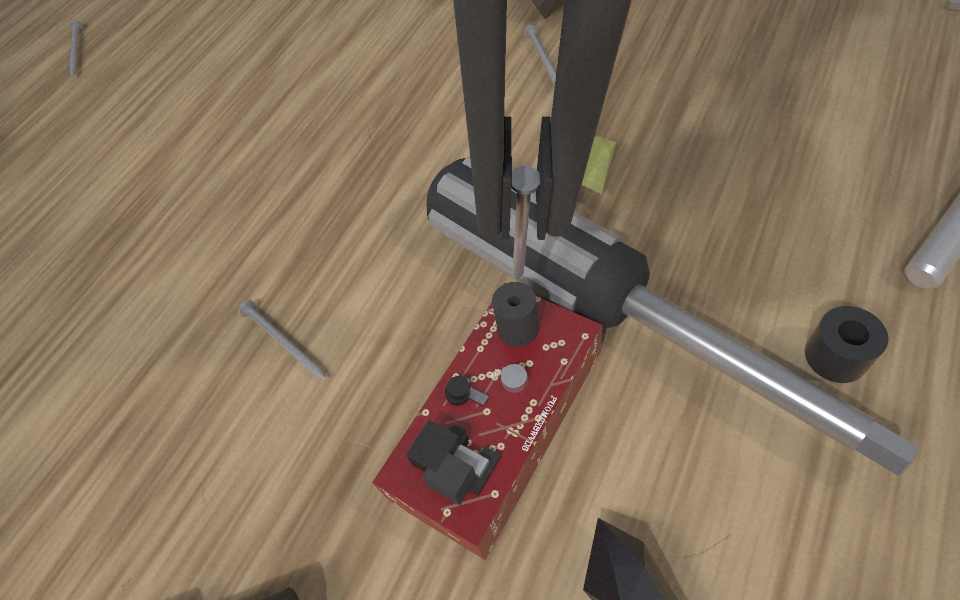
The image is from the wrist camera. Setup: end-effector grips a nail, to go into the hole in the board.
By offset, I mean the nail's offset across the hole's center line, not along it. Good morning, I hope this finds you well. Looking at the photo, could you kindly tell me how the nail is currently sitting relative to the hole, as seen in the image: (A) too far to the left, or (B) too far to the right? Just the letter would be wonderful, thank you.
B
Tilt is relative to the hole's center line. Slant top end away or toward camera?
away
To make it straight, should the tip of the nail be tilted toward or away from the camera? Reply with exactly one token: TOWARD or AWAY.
TOWARD
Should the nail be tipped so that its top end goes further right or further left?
left
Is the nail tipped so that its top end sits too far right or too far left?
right
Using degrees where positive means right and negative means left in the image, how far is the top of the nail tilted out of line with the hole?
6°
